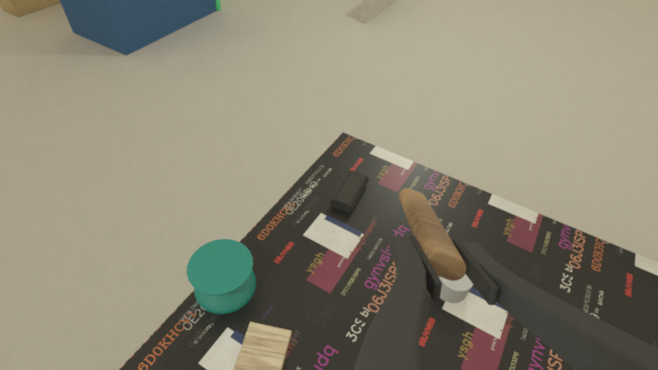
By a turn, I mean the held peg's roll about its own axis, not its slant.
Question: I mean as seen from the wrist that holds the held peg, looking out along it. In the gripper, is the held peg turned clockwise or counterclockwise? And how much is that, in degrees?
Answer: Clockwise, 15.5°
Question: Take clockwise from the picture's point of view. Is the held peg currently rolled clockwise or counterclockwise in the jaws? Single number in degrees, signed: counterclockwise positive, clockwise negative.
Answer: -15.5
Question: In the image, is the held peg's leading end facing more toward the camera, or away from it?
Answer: Away
